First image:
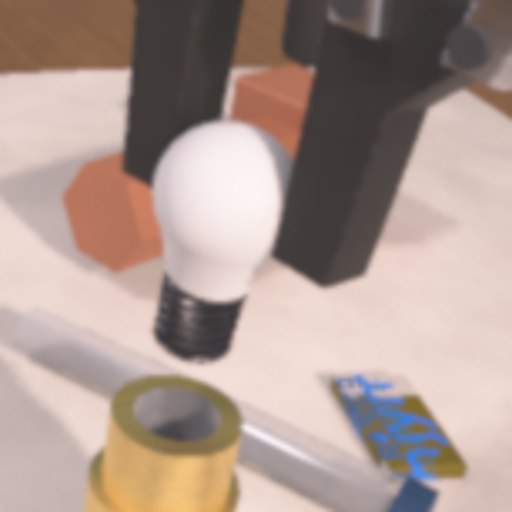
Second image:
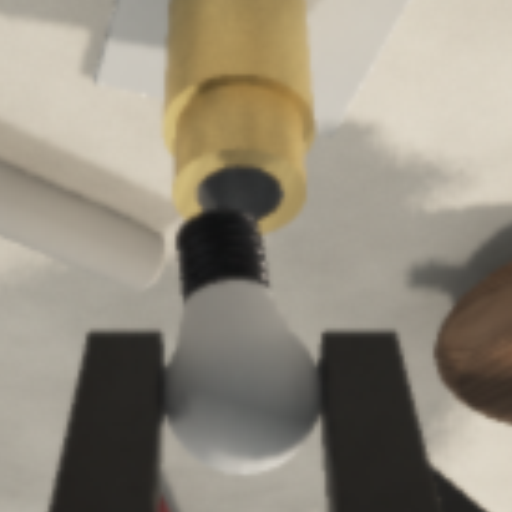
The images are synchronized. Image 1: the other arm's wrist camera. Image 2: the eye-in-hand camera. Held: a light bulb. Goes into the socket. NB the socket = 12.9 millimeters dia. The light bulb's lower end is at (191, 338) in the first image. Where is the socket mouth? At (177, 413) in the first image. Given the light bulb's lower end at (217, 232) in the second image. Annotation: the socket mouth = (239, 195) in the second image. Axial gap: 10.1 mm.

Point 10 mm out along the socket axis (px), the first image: (187, 357)
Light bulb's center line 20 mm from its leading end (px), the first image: (221, 225)
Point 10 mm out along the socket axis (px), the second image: (240, 249)
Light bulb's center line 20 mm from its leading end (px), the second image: (236, 359)
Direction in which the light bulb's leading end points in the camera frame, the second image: [-0.13, -0.81, 0.57]
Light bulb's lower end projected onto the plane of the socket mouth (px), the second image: (217, 177)
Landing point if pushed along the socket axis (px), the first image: (181, 394)
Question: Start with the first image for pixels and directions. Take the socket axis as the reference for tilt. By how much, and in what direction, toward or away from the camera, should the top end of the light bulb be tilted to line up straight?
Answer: 7° away from the camera
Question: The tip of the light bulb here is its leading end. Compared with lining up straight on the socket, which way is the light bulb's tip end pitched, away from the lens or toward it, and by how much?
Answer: Away from the lens, 7°
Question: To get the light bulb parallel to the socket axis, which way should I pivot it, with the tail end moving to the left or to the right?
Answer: Left
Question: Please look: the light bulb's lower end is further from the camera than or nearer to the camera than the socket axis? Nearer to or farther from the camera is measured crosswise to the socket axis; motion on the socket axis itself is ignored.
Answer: Further
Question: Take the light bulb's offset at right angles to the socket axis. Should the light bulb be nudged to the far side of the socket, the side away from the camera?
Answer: No
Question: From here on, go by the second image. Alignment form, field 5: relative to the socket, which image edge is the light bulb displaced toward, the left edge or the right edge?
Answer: Left edge
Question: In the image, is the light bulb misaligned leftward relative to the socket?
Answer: Yes
